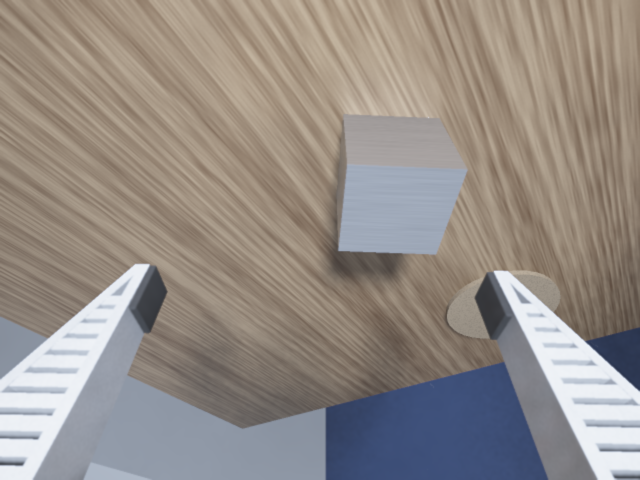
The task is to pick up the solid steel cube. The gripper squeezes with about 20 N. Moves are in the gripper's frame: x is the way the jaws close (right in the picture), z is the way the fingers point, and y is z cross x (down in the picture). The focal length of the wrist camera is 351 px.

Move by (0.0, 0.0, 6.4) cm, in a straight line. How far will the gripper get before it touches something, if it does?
About 5.4 cm

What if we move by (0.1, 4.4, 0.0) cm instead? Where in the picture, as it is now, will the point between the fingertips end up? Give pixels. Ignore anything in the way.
(322, 349)

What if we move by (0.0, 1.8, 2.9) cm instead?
(321, 258)

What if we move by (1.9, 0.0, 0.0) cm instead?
(376, 282)

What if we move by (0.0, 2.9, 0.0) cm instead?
(320, 329)

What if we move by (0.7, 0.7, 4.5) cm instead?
(337, 214)

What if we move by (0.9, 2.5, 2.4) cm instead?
(342, 277)

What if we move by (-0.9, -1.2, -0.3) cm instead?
(290, 263)

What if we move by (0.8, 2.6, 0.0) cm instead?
(341, 325)
